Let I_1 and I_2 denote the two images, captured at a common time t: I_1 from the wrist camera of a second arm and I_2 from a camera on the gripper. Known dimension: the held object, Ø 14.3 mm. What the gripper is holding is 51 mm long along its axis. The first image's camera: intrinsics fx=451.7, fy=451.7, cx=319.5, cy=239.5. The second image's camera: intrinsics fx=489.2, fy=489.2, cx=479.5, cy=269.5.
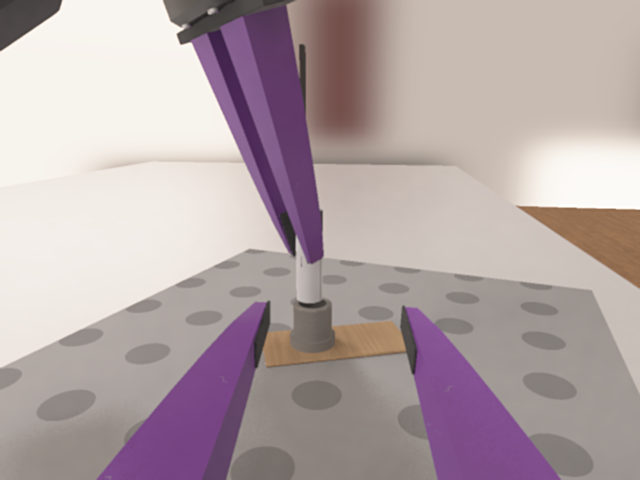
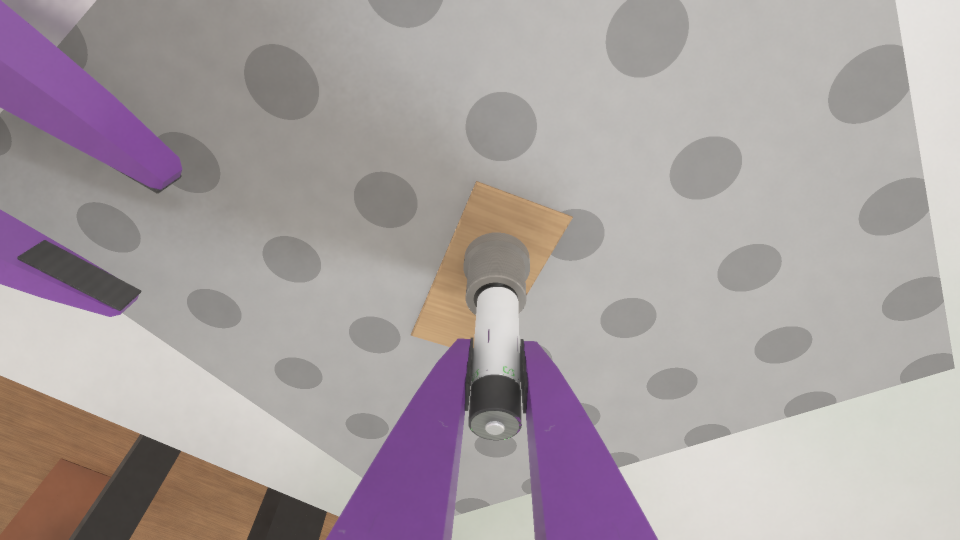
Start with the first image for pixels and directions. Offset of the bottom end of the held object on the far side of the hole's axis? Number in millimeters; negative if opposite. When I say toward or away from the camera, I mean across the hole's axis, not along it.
-0.2

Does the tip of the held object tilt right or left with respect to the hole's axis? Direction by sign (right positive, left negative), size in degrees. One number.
0.0
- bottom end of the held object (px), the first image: (309, 298)
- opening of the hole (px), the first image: (312, 302)
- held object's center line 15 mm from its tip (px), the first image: (309, 272)
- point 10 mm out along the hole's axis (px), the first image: (312, 286)
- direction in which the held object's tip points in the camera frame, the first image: [0.00, 0.97, 0.25]
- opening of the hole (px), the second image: (495, 299)
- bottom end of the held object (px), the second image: (497, 302)
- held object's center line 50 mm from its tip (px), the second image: (494, 425)
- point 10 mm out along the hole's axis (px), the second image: (495, 319)
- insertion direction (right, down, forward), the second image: [0.04, -0.61, 0.79]
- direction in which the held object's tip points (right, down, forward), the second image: [0.04, -0.61, 0.79]
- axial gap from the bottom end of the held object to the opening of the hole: 2.6 mm
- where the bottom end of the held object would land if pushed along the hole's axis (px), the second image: (497, 297)
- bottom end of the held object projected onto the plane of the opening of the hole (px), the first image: (309, 303)
